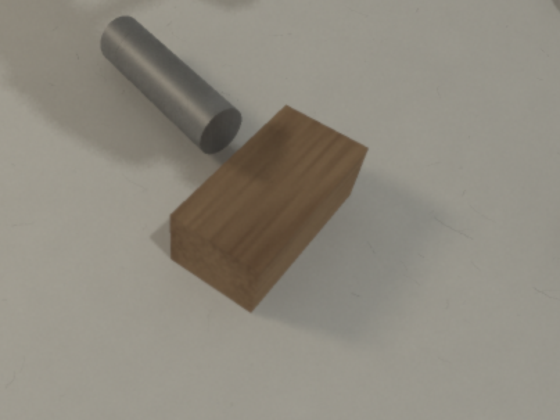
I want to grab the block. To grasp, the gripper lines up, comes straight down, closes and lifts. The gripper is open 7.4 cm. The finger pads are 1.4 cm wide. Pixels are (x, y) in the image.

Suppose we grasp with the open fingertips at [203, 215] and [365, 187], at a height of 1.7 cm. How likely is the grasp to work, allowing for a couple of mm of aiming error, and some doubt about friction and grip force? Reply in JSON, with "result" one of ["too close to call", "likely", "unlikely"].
{"result": "unlikely"}
